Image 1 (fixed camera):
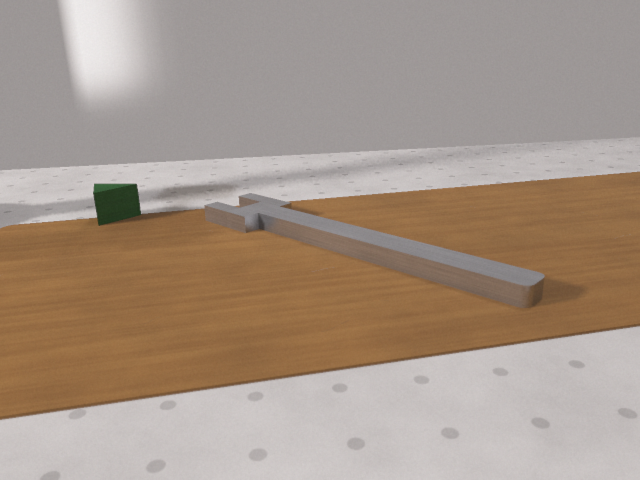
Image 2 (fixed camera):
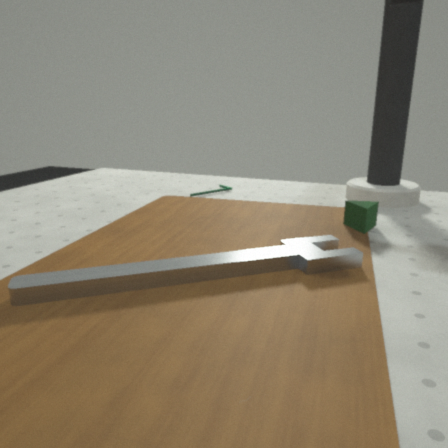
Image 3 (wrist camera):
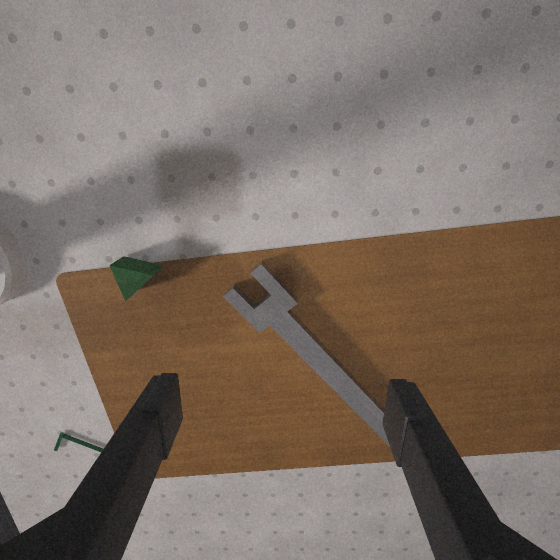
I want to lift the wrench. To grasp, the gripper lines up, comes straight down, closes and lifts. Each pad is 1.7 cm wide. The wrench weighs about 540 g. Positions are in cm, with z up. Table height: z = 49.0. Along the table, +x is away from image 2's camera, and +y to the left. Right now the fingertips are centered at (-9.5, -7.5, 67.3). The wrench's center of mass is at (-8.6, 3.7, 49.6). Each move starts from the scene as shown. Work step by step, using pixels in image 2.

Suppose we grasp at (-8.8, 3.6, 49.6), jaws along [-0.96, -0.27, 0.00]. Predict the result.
Open fingertips: (204, 251) and (228, 287)
Their height above the table: 0.6 cm
Way in: clear.
The fingers overlap it by 0.6 cm from their tips.
Width at the pads: 2.0 cm
Once gripped, the pads press on it head-on.
Weight: about 540 g
Center of mass: (213, 266), 0.1 cm horizontally from the middle of where it's gripped
The pads can hold that.
Answer: It's held firmly, and lifts cleanly.

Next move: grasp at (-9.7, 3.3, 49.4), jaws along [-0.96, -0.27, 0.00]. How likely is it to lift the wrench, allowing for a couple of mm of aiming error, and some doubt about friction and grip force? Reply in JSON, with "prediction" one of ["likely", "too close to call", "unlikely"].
Open fingertips: (207, 257) and (233, 296)
Their height above the table: 0.4 cm
Way in: clear.
The fingers overlap it by 0.8 cm from their tips.
Width at the pads: 2.0 cm
Once gripped, the pads press on it head-on.
Weight: about 540 g
Center of mass: (213, 266), 0.1 cm horizontally from the middle of where it's gripped
The pads can hold that.
Answer: {"prediction": "likely"}

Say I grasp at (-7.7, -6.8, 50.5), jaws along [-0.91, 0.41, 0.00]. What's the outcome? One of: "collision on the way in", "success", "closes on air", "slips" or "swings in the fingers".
Open fingertips: (348, 266) and (360, 237)
Their height above the table: 1.5 cm
Way in: clear.
Between the pads: nothing. They close 0.3 cm short of it.
Answer: closes on air
